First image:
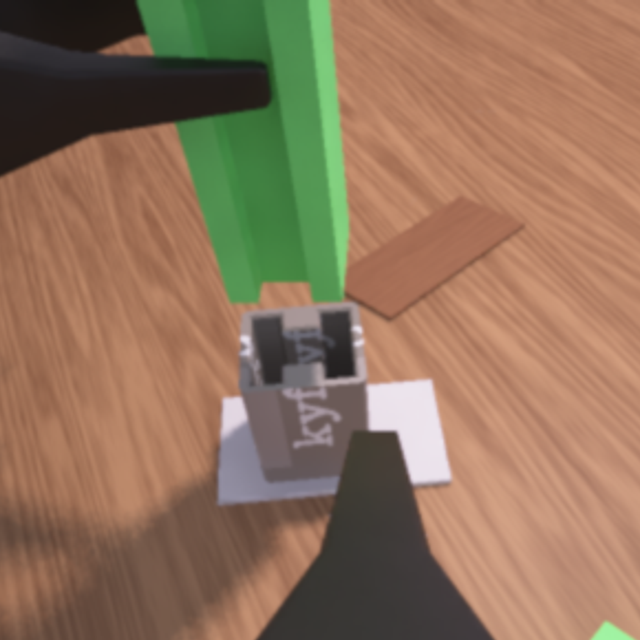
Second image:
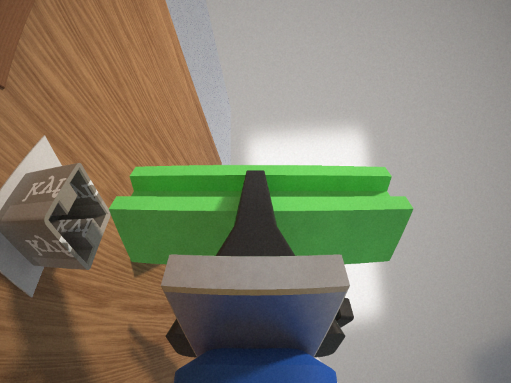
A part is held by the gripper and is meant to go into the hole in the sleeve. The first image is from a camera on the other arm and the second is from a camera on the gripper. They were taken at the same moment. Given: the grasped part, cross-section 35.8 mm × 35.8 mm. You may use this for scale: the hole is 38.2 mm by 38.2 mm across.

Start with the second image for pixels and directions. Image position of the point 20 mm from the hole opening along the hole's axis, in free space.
[109, 214]
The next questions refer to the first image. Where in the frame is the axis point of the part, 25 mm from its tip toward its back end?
[278, 192]
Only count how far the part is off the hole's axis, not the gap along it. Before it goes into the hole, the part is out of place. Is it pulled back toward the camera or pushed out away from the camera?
Pulled back
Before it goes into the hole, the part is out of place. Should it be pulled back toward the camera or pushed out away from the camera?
Pushed out
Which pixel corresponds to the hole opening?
[301, 344]
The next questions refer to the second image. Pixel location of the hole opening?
[82, 216]
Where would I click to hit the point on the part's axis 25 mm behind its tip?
[177, 214]
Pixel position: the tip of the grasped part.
[132, 213]
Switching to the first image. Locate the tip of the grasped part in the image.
[291, 264]
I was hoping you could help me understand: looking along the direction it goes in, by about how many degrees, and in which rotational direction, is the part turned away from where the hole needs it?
8° clockwise
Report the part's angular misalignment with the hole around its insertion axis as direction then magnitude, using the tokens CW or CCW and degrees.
CW 8
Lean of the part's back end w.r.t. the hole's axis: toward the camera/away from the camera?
toward
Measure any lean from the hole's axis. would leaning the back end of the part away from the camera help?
yes
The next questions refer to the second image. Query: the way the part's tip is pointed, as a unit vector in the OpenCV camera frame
[-1.00, 0.00, 0.00]
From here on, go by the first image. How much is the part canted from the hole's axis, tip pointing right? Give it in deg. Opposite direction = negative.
1
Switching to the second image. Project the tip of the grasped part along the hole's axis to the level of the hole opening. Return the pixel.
[84, 216]
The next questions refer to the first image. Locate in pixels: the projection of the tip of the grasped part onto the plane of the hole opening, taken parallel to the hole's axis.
[304, 347]
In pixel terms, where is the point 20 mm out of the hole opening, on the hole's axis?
[294, 298]
